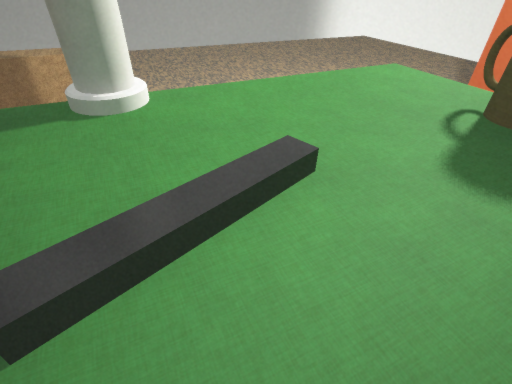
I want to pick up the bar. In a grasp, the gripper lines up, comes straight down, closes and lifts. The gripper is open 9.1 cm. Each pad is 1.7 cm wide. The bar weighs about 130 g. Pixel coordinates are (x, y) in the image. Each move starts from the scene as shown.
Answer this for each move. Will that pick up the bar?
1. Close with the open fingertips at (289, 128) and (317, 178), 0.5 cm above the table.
No
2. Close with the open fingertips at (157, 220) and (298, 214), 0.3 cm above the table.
No
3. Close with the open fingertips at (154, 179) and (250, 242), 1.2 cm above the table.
Yes
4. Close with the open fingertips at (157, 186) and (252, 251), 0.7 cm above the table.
Yes
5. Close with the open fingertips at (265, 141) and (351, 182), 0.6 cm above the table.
Yes
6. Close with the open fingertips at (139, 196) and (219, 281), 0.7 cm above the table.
Yes
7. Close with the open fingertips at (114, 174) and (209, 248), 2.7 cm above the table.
No
